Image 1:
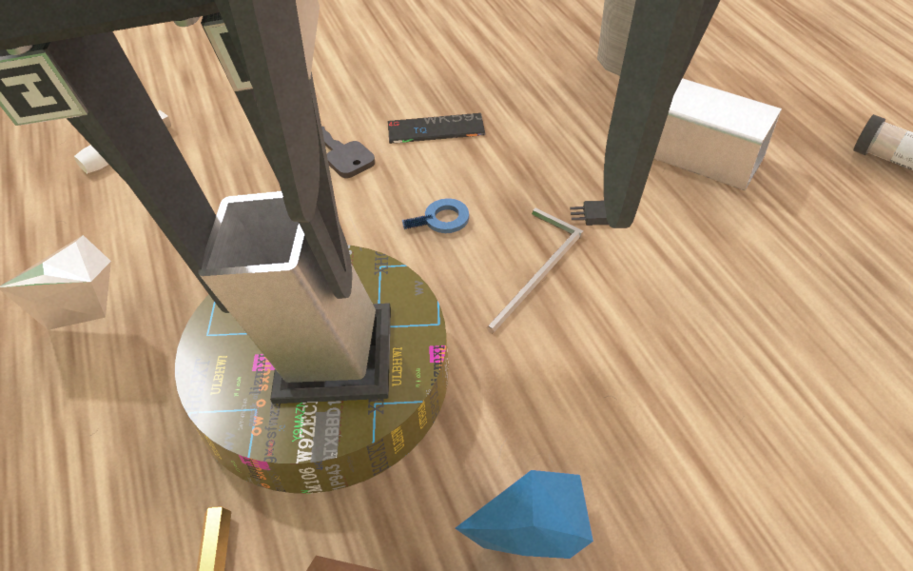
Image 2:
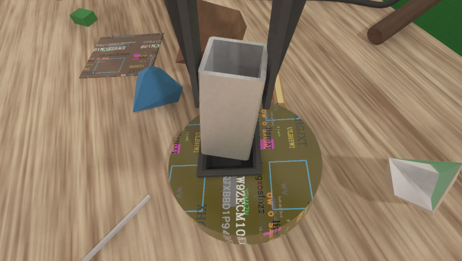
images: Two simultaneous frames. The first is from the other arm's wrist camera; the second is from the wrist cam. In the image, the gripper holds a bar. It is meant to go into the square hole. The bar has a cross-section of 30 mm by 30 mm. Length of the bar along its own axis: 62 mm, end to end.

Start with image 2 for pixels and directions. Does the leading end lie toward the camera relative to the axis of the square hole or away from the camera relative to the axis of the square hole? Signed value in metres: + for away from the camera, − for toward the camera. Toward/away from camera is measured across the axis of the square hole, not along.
0.0024
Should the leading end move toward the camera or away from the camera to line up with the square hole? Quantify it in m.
0.0024 m toward
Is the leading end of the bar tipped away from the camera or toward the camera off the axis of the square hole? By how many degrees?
2 degrees toward
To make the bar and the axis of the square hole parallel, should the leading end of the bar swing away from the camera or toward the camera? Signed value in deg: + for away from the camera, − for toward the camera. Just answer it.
2
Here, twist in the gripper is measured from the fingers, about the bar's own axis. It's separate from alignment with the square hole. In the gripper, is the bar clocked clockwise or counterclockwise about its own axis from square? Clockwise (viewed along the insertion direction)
clockwise
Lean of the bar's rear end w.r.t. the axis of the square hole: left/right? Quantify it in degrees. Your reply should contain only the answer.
11 degrees right
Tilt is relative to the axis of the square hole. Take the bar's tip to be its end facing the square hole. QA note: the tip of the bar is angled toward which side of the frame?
Left
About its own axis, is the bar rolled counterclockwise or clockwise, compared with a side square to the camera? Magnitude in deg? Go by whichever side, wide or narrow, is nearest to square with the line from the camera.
4 degrees clockwise
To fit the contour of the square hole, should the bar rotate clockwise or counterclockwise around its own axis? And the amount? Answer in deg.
7 degrees counterclockwise
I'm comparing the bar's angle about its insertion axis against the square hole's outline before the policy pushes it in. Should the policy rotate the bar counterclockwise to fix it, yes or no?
Yes.
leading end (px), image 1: (330, 343)
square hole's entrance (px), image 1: (332, 348)
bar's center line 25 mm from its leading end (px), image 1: (304, 303)
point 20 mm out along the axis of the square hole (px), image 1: (323, 313)
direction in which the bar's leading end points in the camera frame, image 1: [0.21, 0.58, 0.79]
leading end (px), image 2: (227, 138)
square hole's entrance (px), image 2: (229, 146)
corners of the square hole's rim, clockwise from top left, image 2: (208, 129), (251, 126), (253, 166), (205, 167)
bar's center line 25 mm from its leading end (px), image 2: (230, 111)
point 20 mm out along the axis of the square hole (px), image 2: (225, 128)
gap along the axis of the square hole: 0.0062 m
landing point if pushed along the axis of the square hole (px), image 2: (229, 143)
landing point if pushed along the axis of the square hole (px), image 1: (333, 353)
